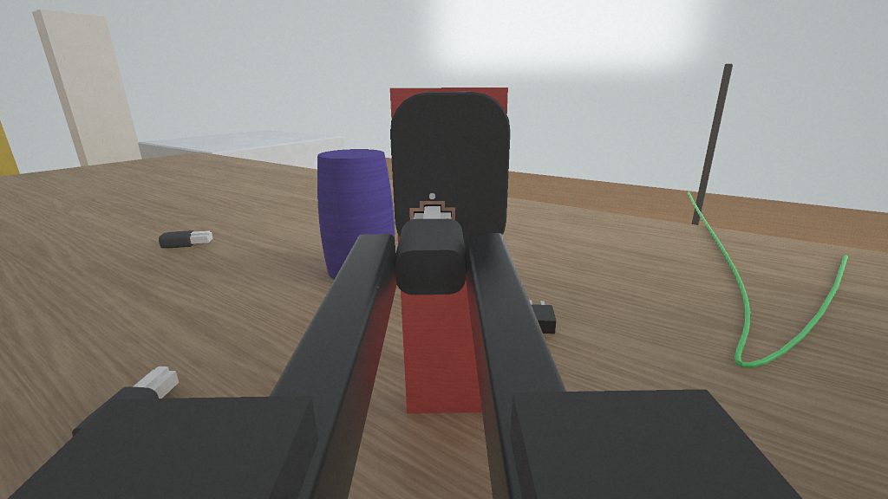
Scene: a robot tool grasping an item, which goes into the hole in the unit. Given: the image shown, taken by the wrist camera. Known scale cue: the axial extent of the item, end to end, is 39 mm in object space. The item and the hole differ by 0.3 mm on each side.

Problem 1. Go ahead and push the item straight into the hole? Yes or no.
Yes. It's lined up and straight, so guide it straight in.
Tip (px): (432, 222)
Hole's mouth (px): (432, 221)
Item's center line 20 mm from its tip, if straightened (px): (431, 244)
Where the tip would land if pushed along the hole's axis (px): (432, 222)
